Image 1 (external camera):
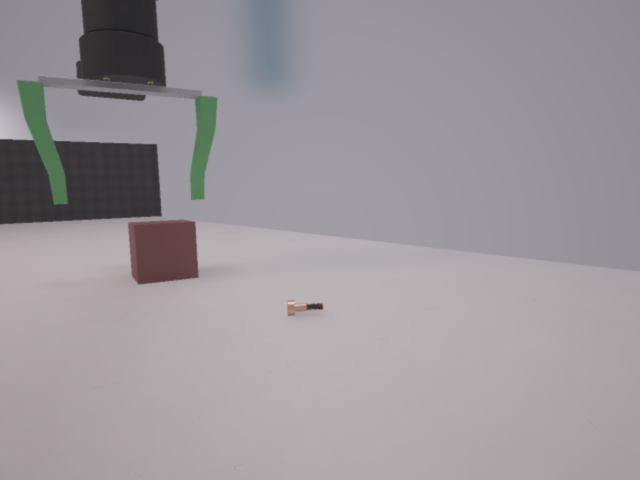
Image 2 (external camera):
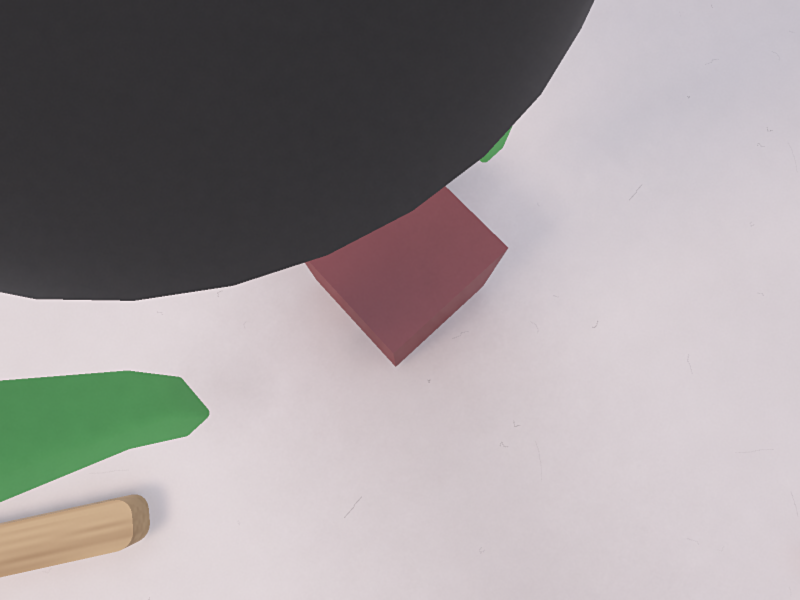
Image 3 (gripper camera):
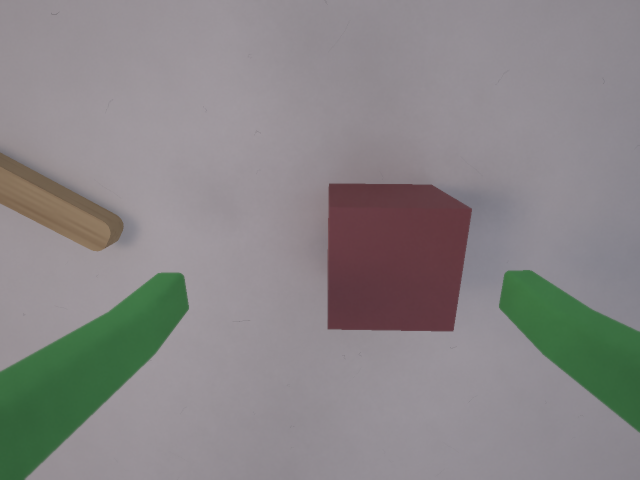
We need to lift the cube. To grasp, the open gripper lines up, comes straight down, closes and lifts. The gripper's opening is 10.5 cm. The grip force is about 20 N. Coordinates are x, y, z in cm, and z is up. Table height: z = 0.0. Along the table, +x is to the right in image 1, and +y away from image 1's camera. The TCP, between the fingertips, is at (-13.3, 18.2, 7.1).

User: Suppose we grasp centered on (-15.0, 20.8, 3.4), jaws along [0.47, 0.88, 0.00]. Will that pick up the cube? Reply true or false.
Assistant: false
